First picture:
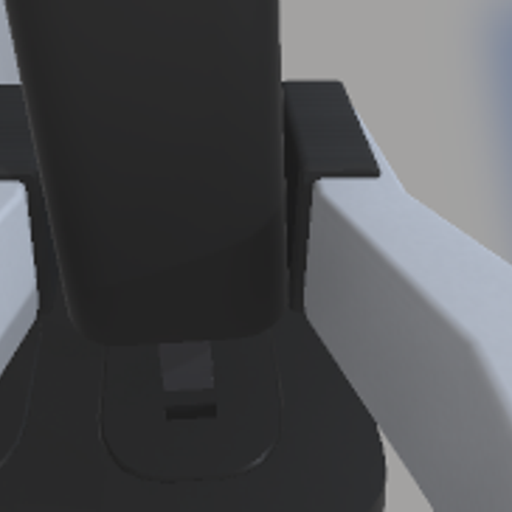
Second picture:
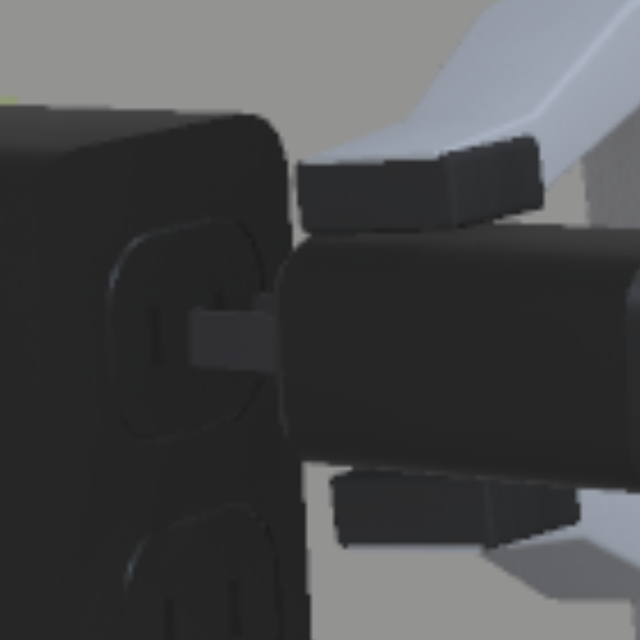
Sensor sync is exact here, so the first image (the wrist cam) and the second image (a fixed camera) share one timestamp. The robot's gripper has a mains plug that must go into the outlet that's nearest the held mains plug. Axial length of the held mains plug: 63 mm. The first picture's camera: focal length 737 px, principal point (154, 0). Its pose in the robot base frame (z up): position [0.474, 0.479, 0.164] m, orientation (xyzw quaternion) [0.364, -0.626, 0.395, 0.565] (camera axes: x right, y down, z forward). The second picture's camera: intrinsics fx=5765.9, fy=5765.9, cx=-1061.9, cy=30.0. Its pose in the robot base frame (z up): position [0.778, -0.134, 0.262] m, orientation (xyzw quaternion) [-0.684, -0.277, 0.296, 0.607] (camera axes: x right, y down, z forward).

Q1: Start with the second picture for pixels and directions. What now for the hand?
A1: It's lined up and straight, so slide it straight in.
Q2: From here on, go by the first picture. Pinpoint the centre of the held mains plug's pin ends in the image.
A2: (187, 344)
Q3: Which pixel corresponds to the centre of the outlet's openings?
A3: (188, 369)
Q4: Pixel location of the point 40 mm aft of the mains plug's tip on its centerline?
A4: (159, 94)
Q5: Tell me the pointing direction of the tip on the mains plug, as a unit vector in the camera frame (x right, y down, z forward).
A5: [0.10, 0.90, 0.42]
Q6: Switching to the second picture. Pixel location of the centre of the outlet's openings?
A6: (188, 328)
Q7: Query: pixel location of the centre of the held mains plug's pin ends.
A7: (223, 329)
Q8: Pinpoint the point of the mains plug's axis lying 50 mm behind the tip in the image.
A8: (612, 357)
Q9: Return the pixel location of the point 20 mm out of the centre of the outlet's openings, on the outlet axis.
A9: (336, 338)
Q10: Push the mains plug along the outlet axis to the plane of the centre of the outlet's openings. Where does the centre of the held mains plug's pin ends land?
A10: (188, 326)
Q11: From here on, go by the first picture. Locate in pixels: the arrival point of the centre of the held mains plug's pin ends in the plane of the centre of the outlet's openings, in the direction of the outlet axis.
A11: (190, 369)
